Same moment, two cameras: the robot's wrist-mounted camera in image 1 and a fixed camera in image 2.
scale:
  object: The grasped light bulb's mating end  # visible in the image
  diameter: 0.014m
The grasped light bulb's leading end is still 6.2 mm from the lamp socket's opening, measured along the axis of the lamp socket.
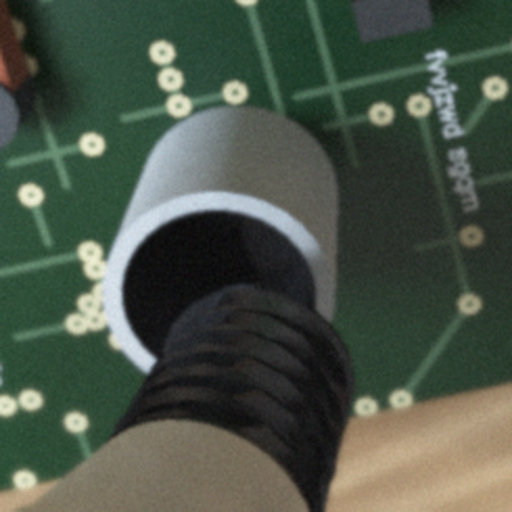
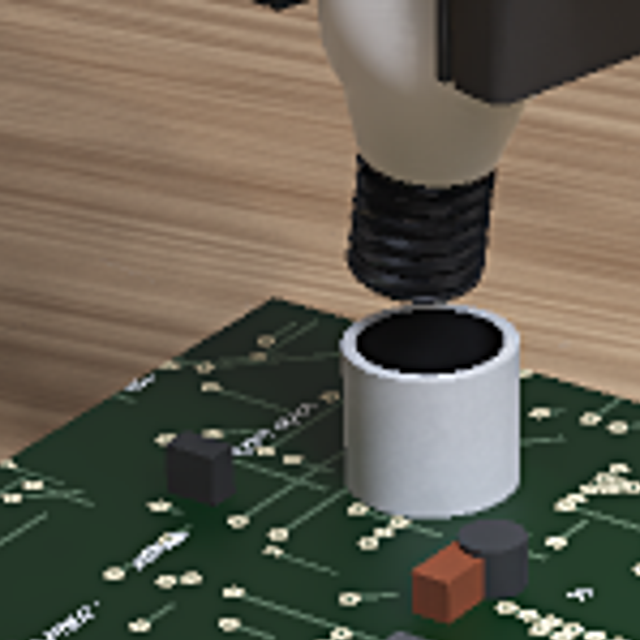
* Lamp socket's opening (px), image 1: [218, 297]
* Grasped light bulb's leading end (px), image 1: [262, 367]
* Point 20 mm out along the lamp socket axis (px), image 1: [174, 509]
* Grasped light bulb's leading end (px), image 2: [414, 268]
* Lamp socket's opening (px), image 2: [430, 341]
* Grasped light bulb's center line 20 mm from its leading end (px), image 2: [434, 93]
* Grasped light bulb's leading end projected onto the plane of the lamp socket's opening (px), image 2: [416, 325]
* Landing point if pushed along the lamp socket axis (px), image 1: [269, 313]
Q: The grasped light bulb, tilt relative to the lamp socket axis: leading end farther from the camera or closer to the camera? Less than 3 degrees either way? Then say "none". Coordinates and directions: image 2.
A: Farther
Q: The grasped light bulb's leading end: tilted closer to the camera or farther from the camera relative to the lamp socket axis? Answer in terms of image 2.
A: Farther
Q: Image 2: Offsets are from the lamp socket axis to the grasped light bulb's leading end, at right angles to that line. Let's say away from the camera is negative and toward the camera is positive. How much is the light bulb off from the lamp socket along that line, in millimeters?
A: -3.8 mm
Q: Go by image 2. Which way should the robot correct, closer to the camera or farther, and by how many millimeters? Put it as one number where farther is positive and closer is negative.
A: -3.8 mm
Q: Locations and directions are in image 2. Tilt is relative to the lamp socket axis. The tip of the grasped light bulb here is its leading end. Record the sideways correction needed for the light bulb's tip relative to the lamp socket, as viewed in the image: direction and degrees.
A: Right, 6.5°
